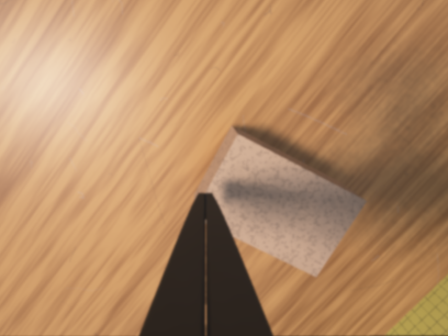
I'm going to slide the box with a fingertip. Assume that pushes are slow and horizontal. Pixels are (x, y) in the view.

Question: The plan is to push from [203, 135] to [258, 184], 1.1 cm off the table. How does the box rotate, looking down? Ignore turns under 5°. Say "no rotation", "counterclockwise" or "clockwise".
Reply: no rotation
